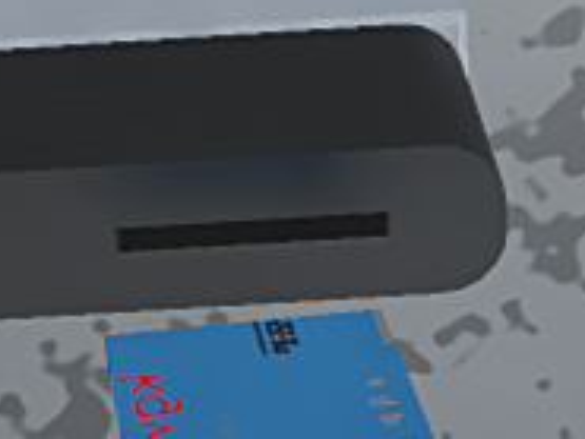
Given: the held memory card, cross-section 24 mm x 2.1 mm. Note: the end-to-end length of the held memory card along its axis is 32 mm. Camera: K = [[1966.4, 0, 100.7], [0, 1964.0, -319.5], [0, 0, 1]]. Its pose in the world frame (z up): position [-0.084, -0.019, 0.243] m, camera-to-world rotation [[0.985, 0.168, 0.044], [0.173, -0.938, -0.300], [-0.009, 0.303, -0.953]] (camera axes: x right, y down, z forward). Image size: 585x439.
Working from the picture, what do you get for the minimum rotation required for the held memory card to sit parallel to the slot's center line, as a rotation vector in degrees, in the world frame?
[2, -7, 0]

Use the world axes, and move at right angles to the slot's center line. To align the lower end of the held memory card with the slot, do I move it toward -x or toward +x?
+x

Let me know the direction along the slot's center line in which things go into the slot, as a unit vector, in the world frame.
[0.00, 0.00, -1.00]

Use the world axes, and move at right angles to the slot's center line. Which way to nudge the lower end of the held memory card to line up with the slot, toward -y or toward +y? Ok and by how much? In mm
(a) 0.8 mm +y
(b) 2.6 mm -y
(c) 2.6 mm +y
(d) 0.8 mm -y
c

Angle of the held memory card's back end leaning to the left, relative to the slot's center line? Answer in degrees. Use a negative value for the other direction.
-7

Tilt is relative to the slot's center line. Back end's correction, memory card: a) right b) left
b

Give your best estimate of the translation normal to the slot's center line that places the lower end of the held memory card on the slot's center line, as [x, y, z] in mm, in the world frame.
[1.0, 2.6, 0.0]

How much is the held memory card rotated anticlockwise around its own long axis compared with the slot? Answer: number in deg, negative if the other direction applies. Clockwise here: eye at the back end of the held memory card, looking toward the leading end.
-3

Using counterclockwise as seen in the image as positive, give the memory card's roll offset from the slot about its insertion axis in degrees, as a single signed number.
-3

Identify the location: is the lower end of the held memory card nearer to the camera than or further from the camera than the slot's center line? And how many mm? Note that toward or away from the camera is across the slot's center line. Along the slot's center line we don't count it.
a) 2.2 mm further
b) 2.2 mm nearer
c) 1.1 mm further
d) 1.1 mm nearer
a

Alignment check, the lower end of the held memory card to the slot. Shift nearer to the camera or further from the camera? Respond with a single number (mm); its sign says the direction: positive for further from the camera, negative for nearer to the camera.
-2.2

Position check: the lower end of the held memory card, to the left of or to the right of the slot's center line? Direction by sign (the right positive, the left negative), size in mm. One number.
-1.7

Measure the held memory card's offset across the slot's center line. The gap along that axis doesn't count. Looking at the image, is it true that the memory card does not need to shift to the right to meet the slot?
No

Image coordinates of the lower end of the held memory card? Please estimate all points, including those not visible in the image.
[243, 330]

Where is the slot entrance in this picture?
[252, 234]

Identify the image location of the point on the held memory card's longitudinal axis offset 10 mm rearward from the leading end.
[265, 405]

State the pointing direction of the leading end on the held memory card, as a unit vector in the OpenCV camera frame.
[-0.11, -0.29, 0.95]

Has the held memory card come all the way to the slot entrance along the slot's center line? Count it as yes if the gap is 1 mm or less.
No

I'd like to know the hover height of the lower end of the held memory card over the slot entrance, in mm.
10.9 mm

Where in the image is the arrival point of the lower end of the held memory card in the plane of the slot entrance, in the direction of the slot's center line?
[236, 256]
